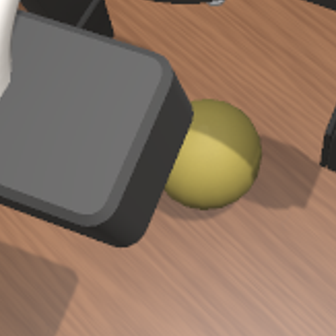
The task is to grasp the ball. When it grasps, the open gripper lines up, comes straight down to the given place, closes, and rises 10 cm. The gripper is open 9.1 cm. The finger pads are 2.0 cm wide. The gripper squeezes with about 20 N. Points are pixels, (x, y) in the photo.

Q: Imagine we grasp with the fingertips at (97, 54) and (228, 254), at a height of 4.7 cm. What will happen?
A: The fingers miss it, and close on air.
